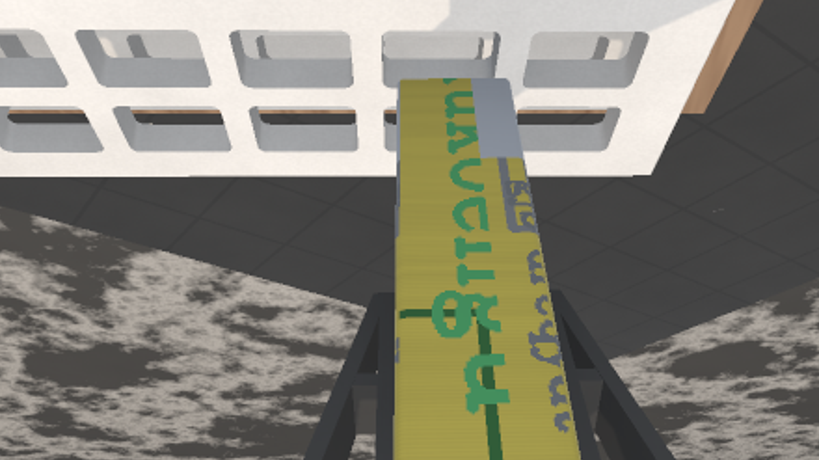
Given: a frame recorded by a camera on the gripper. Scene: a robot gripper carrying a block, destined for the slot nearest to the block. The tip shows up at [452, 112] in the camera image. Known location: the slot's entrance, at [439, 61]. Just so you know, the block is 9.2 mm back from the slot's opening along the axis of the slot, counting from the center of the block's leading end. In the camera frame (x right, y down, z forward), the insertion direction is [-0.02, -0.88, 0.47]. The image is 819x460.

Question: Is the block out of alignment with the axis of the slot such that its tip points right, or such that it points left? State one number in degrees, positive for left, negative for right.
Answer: 1

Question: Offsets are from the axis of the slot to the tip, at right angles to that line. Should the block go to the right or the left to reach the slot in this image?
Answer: The left

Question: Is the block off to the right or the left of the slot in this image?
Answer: The right

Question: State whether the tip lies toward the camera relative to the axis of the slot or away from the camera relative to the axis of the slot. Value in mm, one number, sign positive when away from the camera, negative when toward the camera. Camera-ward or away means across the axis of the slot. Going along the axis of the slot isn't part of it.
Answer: 4.1

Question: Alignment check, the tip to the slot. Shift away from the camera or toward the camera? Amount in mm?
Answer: 4.1 mm toward

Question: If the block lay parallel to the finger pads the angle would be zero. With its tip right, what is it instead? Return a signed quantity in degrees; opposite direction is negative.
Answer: 0

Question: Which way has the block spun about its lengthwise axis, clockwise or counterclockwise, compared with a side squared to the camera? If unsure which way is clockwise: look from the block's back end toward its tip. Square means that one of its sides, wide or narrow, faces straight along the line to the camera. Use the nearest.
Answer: clockwise

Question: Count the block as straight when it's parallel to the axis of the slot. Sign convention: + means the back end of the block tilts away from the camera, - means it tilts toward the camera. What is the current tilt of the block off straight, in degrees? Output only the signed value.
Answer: -19

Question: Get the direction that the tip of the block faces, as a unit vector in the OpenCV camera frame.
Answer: [-0.02, -0.67, 0.74]

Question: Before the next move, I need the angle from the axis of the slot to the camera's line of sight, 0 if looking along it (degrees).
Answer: 48

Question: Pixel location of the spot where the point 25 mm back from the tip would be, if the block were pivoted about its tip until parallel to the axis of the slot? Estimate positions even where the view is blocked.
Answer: [458, 228]

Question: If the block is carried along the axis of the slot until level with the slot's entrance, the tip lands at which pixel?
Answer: [451, 74]

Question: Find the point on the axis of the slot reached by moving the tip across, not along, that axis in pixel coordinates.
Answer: [441, 99]
